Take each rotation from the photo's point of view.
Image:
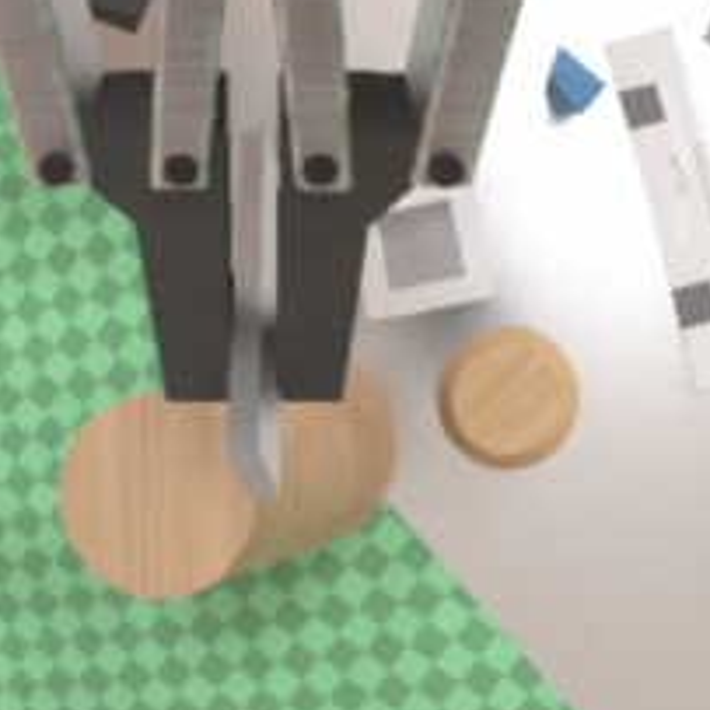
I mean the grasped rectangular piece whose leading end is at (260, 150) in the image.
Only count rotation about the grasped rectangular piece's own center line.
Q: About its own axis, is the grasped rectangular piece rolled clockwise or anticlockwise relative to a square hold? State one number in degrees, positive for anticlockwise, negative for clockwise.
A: 18
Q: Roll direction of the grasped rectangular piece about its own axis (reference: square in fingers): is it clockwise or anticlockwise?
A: anticlockwise
